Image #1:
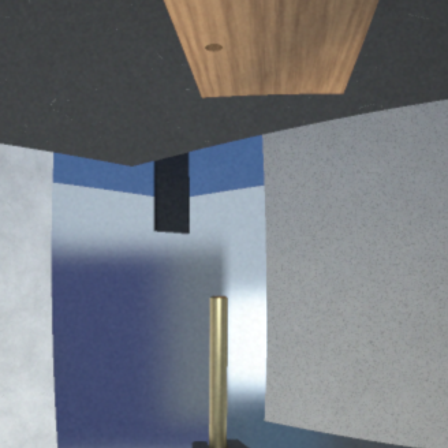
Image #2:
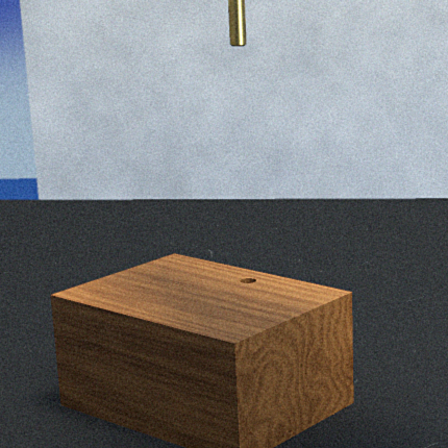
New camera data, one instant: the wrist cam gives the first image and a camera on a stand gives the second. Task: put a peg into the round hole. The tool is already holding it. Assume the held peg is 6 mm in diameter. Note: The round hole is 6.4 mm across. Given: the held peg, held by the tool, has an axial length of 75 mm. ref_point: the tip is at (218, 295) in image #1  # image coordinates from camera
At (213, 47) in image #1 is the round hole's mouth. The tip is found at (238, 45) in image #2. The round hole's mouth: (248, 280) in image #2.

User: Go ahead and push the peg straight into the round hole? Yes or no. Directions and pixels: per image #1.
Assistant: Yes. It's lined up and straight, so slide it straight in.
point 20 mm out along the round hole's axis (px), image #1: (215, 97)
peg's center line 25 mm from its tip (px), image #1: (218, 370)
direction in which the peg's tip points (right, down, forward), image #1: [0.00, -1.00, 0.02]
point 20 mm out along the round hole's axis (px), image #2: (245, 230)
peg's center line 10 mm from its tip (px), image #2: (237, 17)
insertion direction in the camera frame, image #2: [0.01, 0.95, 0.30]
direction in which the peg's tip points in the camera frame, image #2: [0.01, 0.95, 0.30]
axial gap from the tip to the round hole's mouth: 88.4 mm
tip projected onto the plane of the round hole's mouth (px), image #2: (248, 280)
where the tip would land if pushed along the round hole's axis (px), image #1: (213, 47)
